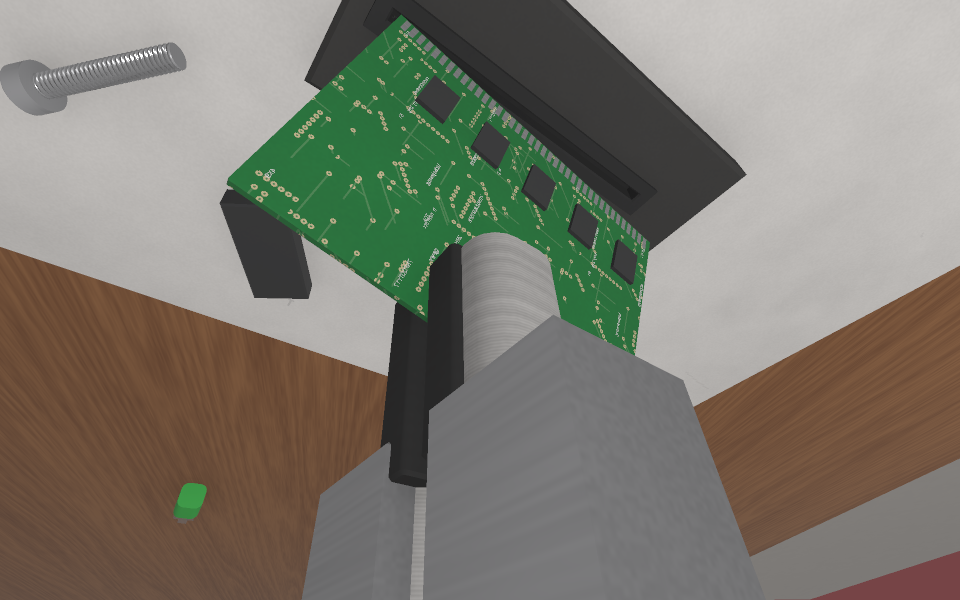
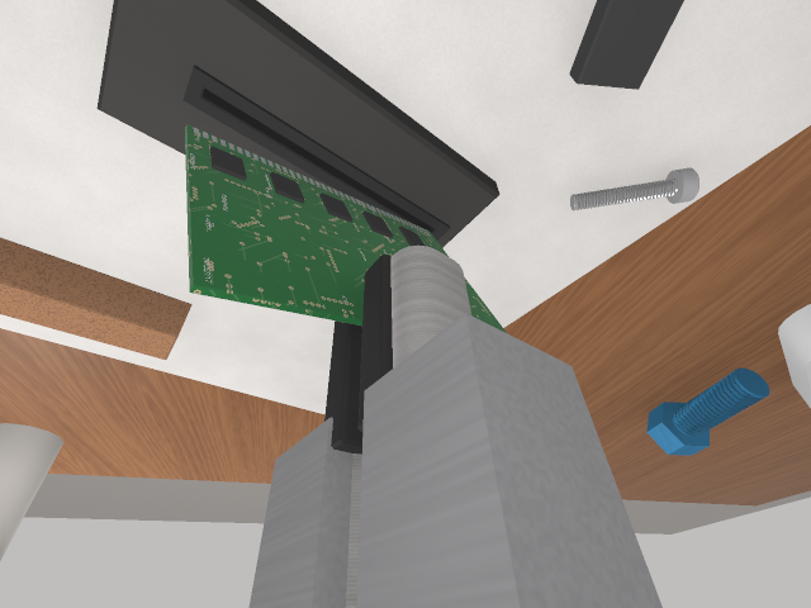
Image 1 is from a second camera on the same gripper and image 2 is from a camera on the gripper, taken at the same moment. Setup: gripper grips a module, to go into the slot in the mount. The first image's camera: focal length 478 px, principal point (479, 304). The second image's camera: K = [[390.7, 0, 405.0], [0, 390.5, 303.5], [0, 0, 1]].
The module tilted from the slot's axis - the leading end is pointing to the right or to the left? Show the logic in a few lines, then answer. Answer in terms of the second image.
Leading end at (333, 191)
30 mm back along its center line: (363, 248)
If it were straight, that would be at (321, 259)
The difference has a component of 39.4 px to the right
At about 4.04 px/mm, that's 39.4 / 4.04 = 9.8 mm
Its back end leans asin(9.8 / 30) = 19° that way, so its leading end points to the left
Answer: left

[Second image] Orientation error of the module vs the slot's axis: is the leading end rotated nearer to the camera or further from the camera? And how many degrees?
10° further

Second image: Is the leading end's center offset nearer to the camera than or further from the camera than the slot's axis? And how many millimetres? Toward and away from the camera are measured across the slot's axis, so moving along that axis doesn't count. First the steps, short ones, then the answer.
The second image: leading end at (333, 191), slot at (335, 173)
The first image: leading end at (537, 142), slot at (532, 121)
Let g be the gap along the axis, d the offset away from the second image's camera, and s the offset to the right in the second image
s ≈ 0.1 mm
In the second image it looks 5.1 mm out along the axis: 0.53 g + 0.85 d = 5.1
In the first image it looks 5.0 mm out along the axis: 0.47 g - 0.72 d - 0.51 s = 5.0
Solving: g = 10.2 mm, d = -0.4 mm
Answer: 0.4 mm nearer
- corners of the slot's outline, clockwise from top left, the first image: (397, 13), (636, 193), (630, 199), (391, 23)
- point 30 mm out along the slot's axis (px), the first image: (551, 188)
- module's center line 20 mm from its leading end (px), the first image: (515, 192)
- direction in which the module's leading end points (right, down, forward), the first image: [0.30, -0.74, 0.60]
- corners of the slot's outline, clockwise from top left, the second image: (208, 91), (433, 228), (429, 233), (205, 99)
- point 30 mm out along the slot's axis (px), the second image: (325, 234)
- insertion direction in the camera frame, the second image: [-0.02, -0.76, 0.65]
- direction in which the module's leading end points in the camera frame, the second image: [-0.38, -0.67, 0.65]
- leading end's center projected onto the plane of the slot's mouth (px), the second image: (336, 172)
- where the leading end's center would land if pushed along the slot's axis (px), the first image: (531, 122)

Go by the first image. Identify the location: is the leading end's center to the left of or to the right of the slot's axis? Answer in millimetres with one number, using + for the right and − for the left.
-0.2
